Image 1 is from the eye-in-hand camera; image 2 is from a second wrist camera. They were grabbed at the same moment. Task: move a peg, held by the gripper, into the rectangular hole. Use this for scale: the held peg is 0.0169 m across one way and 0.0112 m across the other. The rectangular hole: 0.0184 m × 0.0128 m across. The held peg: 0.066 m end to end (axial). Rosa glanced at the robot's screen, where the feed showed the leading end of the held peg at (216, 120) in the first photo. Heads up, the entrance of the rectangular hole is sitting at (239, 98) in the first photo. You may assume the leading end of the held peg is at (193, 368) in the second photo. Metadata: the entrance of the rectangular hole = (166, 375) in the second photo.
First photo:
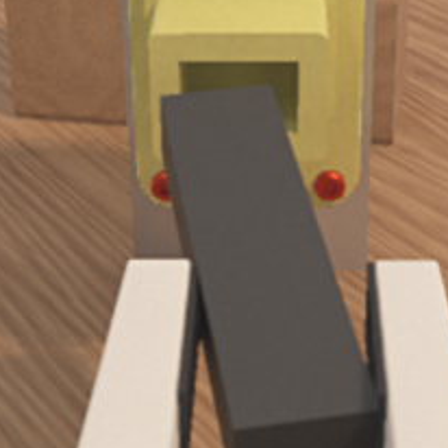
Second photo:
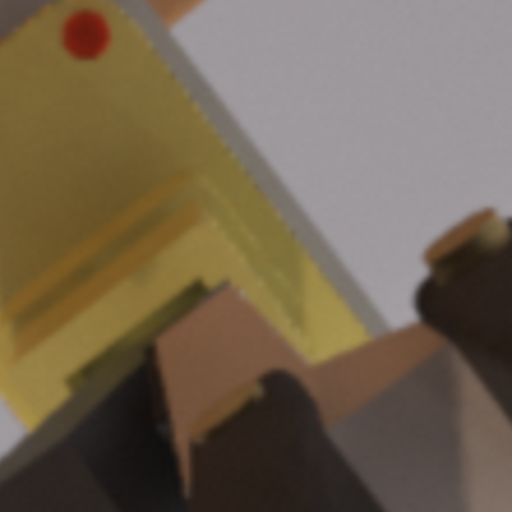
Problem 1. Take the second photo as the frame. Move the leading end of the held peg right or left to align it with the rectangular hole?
left

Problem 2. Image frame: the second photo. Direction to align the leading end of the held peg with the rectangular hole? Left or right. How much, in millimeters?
2 mm left

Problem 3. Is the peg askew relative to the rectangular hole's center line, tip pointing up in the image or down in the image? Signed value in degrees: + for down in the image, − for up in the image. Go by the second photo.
+0.3

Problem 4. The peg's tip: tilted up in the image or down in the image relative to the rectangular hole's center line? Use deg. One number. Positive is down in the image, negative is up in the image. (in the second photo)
+0.3

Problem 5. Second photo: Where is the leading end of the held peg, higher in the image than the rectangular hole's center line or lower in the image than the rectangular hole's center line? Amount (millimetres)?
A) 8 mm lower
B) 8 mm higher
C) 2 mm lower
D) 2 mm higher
D

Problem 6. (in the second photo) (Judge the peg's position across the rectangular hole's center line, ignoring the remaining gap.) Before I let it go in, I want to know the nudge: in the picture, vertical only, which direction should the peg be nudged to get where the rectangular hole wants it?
Down

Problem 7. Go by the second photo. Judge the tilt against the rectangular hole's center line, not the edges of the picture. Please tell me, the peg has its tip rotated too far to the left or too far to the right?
Too far to the right.
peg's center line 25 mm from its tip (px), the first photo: (244, 226)
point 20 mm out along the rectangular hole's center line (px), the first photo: (235, 159)
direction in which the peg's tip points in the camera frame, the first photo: [-0.20, -0.57, 0.80]
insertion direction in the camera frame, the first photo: [0.00, -0.45, 0.89]
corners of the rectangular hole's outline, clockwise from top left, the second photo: (61, 381), (199, 276), (271, 369), (134, 471)
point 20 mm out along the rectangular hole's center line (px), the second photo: (177, 422)
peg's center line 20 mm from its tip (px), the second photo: (154, 413)
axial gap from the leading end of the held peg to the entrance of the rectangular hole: 7 mm
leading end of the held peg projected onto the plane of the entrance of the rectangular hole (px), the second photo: (189, 354)
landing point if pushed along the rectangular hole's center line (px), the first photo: (217, 100)

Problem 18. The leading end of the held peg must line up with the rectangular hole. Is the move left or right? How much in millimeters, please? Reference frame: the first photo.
3 mm right

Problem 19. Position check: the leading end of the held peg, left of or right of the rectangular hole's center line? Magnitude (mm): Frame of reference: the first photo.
3 mm left
